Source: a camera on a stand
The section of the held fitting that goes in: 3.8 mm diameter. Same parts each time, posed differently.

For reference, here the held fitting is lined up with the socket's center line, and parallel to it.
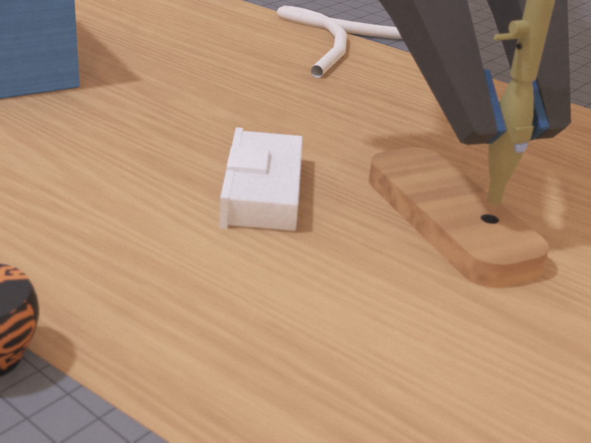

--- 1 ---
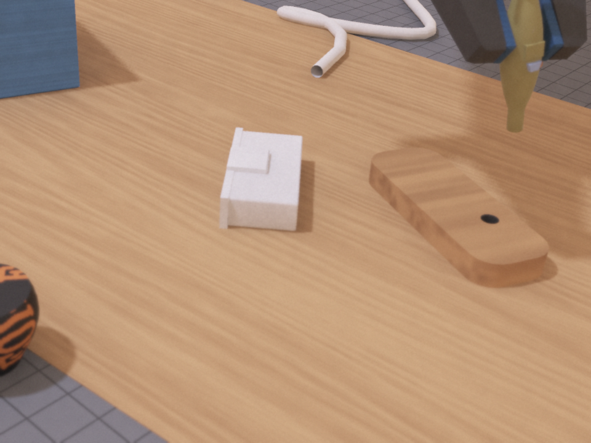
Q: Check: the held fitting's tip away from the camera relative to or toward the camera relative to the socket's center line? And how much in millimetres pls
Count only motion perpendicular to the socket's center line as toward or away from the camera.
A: toward, 3 mm
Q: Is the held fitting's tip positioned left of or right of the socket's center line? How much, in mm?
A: right, 1 mm
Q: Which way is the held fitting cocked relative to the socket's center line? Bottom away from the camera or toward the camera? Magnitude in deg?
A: away, 3.8°
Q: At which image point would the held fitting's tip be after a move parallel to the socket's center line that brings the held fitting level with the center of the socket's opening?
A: (491, 226)

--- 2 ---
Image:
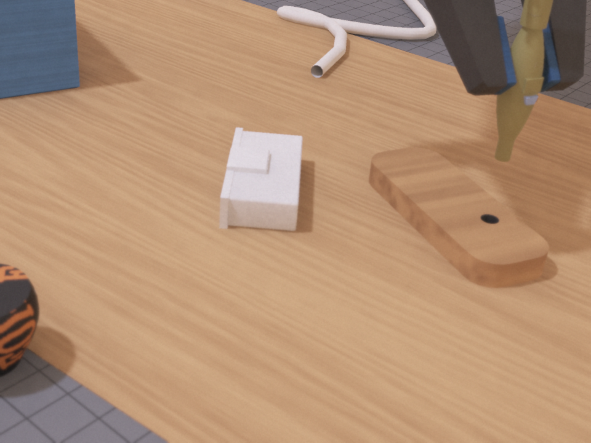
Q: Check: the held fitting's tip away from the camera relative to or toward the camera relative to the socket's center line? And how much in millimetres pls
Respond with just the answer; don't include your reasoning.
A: toward, 1 mm
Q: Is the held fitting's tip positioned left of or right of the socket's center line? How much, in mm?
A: 0 mm
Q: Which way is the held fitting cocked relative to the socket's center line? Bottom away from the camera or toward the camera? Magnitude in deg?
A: 0.0°
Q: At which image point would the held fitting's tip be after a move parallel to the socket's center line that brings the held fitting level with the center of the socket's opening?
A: (487, 220)

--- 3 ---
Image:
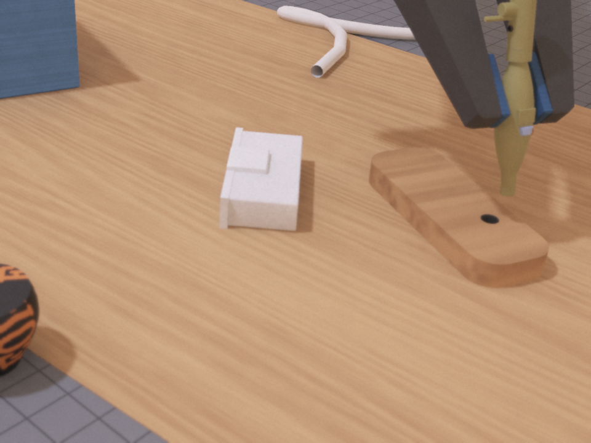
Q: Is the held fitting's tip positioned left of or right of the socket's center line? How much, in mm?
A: right, 3 mm
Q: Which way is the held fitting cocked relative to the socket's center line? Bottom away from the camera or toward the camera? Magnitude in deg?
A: toward, 8.8°
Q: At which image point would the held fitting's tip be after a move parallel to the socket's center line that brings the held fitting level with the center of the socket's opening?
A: (501, 219)
